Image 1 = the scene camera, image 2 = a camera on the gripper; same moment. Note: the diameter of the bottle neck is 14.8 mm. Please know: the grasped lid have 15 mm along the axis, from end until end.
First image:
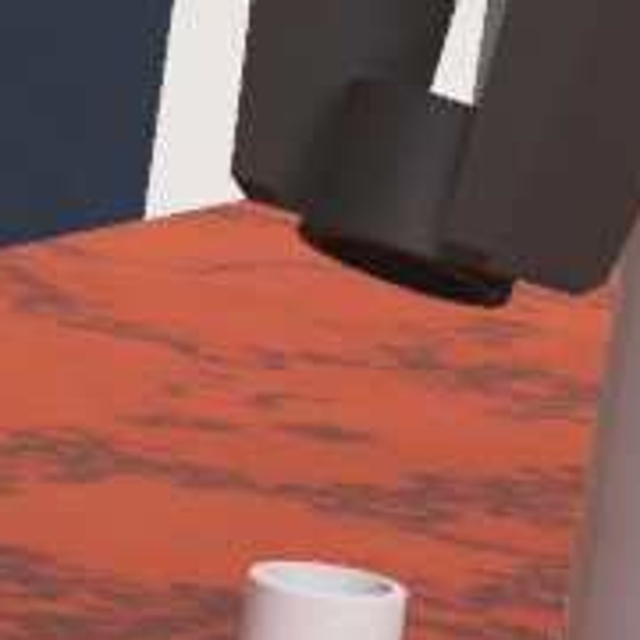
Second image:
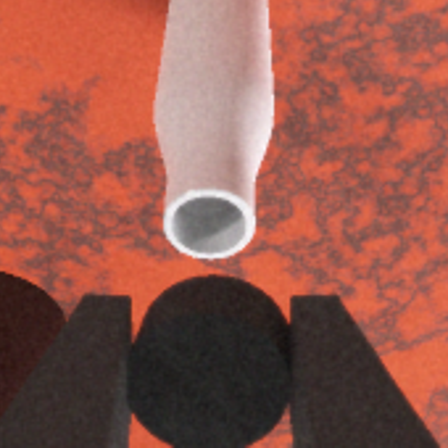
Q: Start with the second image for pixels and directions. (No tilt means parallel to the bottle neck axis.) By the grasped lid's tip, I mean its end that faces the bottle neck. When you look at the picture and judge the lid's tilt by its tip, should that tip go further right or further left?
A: The tip should go further left.
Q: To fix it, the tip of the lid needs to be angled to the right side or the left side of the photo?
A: It needs to be angled to the left side.
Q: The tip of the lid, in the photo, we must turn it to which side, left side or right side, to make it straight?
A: left
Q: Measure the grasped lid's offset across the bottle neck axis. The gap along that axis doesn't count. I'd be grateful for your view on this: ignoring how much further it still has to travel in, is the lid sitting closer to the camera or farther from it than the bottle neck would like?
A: closer
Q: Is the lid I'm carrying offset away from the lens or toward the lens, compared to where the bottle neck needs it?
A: It's offset toward the lens.
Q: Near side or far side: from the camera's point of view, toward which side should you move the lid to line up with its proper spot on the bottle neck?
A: Far side
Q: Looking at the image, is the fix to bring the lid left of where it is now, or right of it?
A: The fix is to bring it left.
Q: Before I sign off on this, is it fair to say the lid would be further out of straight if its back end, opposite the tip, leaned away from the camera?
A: No
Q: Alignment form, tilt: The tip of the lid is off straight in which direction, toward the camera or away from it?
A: The tip is off straight by 20° away from the camera.
